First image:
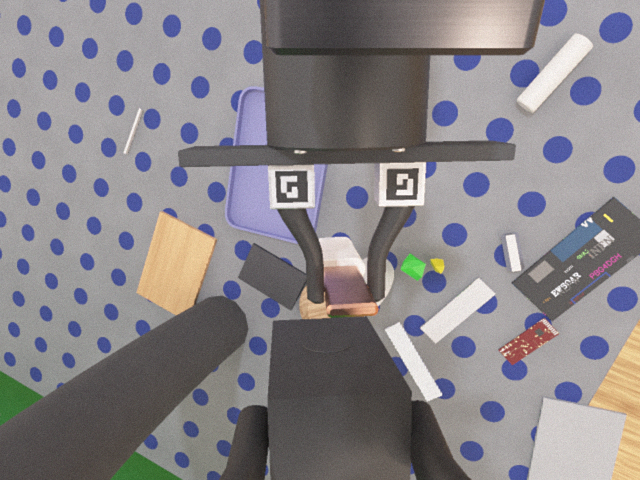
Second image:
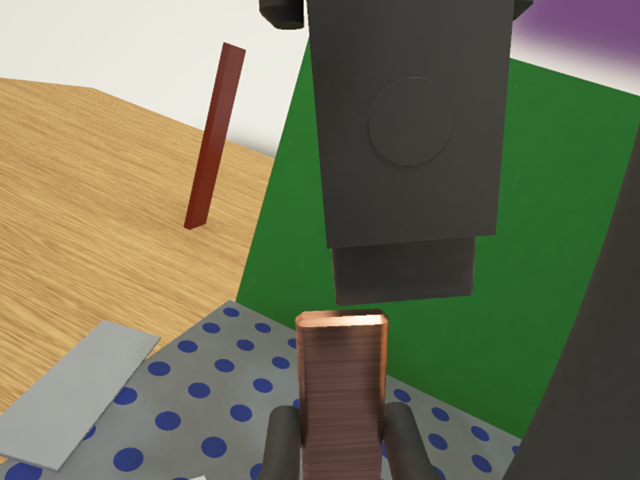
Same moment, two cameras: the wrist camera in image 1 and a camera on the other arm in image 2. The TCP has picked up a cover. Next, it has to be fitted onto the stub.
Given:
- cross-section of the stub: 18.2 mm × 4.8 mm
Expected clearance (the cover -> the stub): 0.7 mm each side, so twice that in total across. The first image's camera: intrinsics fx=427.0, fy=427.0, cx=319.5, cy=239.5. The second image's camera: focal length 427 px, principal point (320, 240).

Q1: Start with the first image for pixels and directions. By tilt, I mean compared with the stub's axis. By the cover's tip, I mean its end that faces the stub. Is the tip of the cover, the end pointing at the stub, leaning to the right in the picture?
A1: No
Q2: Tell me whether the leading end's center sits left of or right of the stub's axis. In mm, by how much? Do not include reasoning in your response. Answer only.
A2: Left, 13.7 mm
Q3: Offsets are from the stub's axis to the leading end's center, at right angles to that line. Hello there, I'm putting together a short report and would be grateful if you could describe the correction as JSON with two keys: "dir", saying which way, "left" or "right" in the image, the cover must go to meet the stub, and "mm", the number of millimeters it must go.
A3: {"dir": "right", "mm": 13.7}
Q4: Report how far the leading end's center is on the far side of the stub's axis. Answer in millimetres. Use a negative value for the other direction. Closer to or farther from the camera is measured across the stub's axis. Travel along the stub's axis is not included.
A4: 7.3
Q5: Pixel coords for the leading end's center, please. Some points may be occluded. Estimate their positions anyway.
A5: (317, 338)
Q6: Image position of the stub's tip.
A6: (352, 311)
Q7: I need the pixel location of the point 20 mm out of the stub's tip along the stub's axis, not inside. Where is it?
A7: (359, 332)
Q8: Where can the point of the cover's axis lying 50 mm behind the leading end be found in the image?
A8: (334, 418)
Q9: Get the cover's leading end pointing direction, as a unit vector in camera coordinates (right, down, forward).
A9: [-0.09, -0.15, 0.99]
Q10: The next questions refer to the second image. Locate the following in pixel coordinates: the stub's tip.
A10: (342, 313)
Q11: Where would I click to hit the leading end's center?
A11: (398, 284)
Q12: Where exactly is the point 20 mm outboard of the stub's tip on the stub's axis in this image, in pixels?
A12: (342, 215)
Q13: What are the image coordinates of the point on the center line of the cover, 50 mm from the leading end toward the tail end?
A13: (395, 22)
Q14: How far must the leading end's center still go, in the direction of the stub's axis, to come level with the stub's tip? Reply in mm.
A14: 1.0 mm
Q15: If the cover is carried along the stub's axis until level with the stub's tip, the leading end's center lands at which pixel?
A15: (398, 289)
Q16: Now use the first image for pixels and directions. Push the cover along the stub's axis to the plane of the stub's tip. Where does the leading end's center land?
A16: (317, 337)
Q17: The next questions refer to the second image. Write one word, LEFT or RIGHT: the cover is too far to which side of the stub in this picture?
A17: RIGHT
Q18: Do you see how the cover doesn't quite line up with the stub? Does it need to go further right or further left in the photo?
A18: It needs to go further left.
